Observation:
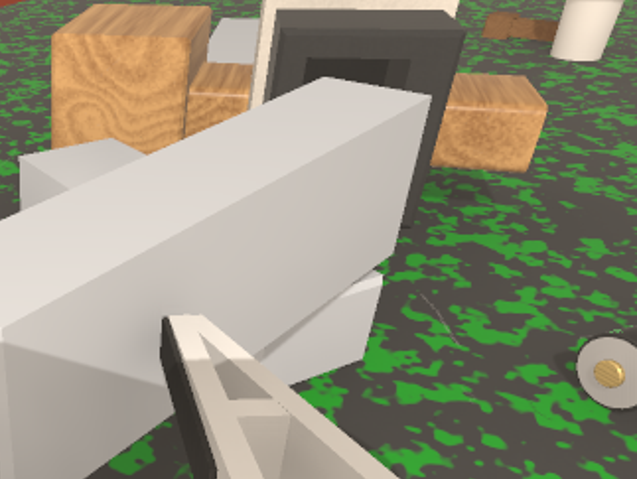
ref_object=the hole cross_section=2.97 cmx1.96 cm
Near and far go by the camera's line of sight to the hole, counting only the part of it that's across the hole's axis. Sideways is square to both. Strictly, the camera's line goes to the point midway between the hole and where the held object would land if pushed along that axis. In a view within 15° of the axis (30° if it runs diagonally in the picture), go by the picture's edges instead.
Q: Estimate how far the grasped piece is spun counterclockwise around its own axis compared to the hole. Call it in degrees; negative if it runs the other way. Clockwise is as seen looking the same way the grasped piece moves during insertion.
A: +1
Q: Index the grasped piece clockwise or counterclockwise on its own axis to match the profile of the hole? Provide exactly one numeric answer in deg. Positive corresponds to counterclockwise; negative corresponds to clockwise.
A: -1
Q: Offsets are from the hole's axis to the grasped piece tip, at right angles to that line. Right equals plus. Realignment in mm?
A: -1.2 mm
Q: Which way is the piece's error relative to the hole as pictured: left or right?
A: Right
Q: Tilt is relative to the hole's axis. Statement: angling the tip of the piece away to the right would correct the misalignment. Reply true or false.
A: false
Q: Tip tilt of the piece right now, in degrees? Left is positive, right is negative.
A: -31°
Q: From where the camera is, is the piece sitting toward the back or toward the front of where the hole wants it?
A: front
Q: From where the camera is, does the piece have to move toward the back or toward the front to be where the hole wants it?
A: back
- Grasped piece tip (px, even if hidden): (362, 164)
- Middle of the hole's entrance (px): (343, 131)
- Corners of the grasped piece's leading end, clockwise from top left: (332, 82), (426, 99), (391, 243), (309, 218)
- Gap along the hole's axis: 2.44 cm
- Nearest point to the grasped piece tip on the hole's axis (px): (357, 172)
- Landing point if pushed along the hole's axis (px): (347, 124)
